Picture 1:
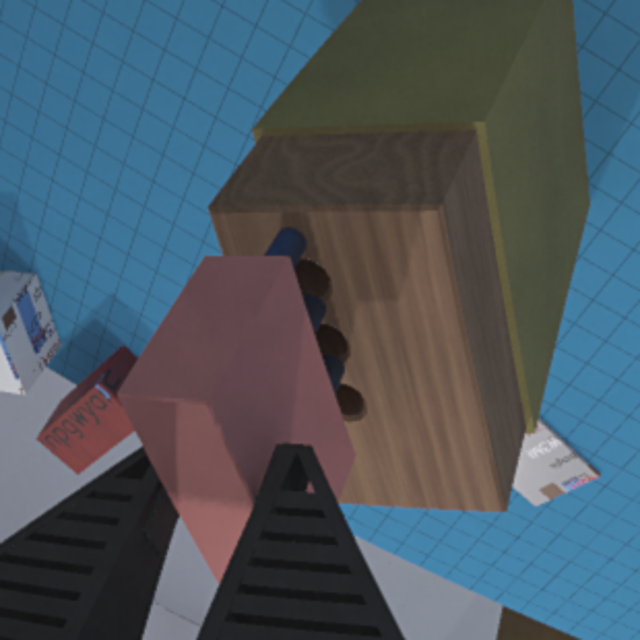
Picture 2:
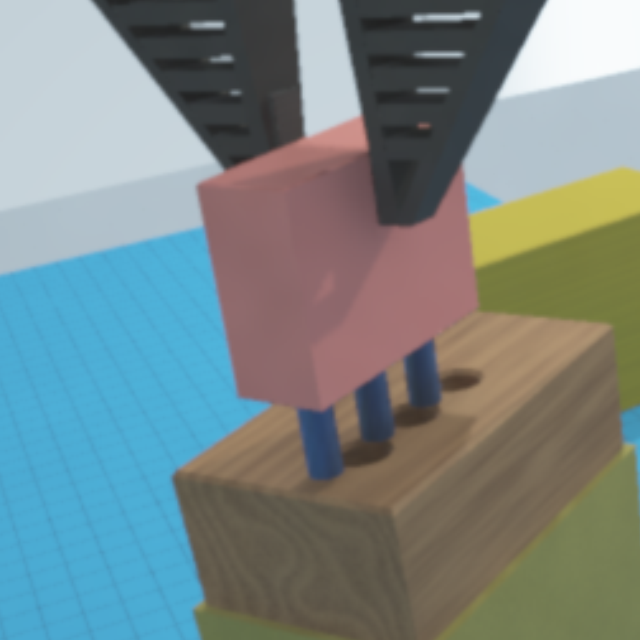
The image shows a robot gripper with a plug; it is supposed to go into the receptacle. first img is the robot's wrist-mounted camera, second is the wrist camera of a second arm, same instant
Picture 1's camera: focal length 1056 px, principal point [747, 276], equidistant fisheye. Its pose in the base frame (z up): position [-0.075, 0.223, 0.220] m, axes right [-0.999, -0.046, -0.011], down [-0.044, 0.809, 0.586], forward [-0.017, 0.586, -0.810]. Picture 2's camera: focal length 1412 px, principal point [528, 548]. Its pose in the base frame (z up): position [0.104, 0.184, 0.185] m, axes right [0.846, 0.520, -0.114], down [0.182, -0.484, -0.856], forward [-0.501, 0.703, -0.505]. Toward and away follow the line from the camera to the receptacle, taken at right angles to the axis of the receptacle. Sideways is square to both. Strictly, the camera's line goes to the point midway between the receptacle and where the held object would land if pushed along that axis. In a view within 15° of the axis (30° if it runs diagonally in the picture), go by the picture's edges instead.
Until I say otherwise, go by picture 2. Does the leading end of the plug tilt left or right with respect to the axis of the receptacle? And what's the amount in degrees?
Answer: 2° left
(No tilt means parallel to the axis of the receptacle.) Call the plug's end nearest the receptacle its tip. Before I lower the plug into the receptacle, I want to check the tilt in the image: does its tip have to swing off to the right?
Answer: Yes
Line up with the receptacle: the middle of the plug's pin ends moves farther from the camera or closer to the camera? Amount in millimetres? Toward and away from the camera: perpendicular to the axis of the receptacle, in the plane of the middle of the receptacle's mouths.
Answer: 6 mm farther
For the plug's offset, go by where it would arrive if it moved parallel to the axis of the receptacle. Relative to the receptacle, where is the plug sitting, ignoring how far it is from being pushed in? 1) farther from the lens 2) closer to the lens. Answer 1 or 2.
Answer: 2
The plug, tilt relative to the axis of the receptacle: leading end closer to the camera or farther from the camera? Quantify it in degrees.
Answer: 1° closer
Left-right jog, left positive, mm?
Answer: -5 mm
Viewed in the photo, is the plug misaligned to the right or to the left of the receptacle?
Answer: Left
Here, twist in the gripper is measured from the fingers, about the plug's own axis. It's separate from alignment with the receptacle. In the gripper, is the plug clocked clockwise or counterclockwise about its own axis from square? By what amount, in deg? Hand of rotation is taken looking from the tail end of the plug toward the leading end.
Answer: 0°
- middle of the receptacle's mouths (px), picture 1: [324, 344]
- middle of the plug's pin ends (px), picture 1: [312, 306]
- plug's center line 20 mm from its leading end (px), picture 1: [264, 399]
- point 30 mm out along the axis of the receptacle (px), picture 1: [258, 486]
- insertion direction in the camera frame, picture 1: [0.01, -0.59, 0.81]
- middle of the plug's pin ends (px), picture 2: [377, 434]
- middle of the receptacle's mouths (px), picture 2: [410, 414]
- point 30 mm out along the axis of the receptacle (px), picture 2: [374, 205]
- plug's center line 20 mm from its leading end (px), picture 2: [356, 294]
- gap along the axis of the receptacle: 1 mm
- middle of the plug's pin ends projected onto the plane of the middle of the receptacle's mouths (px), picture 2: [378, 438]
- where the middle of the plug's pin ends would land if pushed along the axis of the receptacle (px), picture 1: [313, 303]
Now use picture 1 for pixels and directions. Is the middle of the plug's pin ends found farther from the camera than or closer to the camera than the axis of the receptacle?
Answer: closer
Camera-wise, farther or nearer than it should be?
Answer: Nearer
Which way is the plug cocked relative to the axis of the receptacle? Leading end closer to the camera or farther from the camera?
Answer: closer
